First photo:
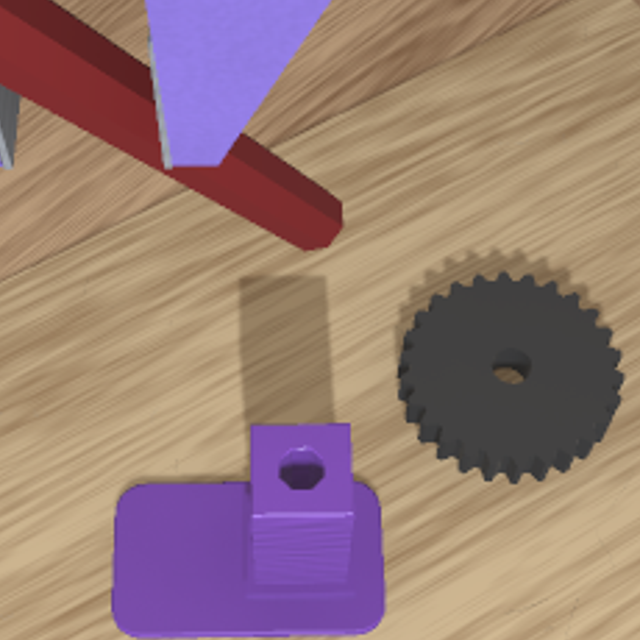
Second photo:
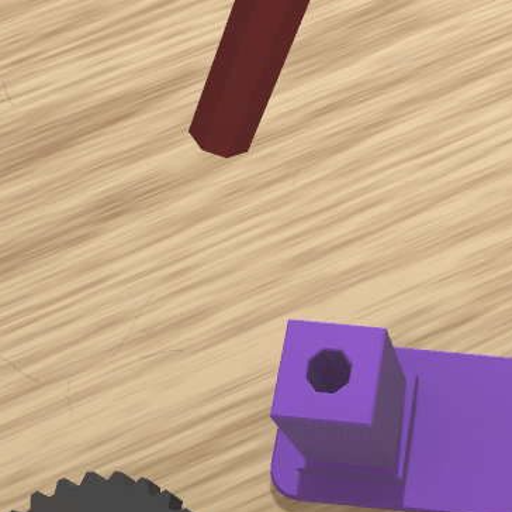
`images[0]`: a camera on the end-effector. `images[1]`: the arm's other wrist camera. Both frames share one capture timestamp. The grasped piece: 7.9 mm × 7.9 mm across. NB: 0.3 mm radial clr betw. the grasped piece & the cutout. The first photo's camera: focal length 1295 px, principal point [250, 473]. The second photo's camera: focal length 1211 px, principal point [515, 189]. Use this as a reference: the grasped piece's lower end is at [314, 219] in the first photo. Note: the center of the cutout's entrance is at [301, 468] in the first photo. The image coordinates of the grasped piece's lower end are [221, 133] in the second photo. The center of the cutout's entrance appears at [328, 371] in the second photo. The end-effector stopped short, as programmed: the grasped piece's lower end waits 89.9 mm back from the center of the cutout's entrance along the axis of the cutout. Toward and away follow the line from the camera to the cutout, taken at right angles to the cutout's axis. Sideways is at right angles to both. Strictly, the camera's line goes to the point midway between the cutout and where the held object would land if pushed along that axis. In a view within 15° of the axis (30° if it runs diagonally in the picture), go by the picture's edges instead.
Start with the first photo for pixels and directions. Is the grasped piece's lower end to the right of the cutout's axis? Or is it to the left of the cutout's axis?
Right
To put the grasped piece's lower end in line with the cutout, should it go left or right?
Left
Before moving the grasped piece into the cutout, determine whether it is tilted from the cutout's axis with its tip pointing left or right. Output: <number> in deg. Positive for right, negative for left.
22
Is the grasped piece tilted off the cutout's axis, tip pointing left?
No
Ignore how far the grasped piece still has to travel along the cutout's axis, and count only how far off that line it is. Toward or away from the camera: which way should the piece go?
Away from the camera
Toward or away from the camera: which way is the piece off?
Toward the camera
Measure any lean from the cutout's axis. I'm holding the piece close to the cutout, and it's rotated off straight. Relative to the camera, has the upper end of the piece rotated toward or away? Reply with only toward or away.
toward
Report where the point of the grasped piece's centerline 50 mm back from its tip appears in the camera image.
[118, 98]
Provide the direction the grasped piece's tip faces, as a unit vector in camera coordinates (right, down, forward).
[0.42, 0.05, 0.91]
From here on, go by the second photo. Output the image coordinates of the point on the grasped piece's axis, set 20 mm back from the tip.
[262, 24]
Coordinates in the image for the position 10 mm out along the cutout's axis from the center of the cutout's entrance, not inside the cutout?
[319, 356]
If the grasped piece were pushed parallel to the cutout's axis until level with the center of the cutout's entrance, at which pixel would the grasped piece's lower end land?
[331, 342]
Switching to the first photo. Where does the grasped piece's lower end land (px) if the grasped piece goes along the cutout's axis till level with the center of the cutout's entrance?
[304, 496]
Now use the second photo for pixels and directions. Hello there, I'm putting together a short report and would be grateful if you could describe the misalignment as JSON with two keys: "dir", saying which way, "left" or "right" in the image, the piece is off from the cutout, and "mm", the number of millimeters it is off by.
{"dir": "right", "mm": 3.3}
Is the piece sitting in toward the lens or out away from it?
out
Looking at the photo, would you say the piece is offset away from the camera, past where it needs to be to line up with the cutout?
Yes
